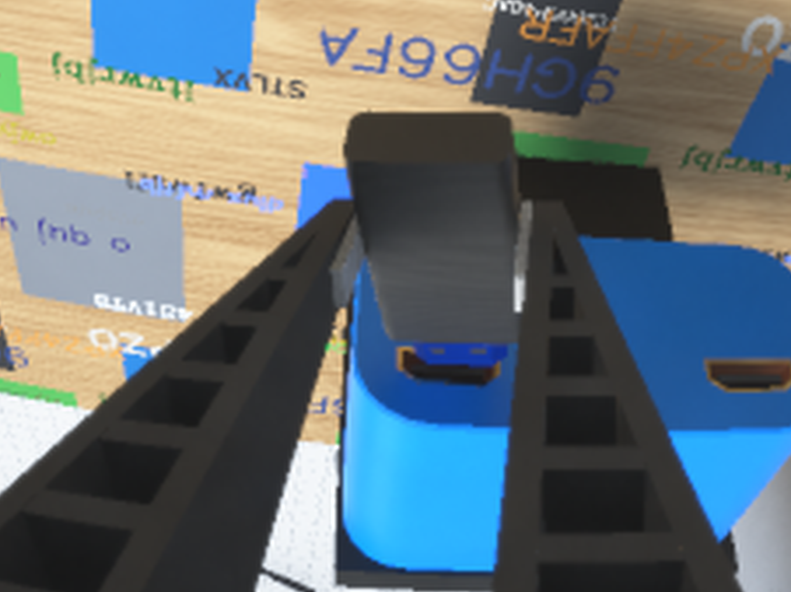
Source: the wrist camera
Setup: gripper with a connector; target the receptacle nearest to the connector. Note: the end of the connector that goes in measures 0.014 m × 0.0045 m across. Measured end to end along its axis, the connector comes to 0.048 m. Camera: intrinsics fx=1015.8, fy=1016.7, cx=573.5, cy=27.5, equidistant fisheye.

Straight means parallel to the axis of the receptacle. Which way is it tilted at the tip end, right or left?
right

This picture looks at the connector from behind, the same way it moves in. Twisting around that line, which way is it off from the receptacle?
Clockwise.

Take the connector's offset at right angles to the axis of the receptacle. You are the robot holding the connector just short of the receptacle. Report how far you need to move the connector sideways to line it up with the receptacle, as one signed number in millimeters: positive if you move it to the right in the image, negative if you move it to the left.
-1.4 mm

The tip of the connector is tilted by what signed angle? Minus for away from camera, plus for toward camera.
-4°

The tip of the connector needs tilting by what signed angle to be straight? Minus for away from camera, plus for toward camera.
+4°
